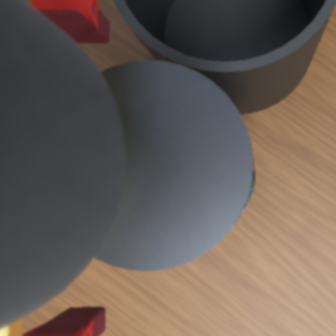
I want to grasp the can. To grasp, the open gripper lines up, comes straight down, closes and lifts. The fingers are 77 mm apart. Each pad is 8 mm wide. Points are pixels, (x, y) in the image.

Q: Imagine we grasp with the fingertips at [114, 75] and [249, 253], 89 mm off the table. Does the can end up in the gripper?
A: Yes
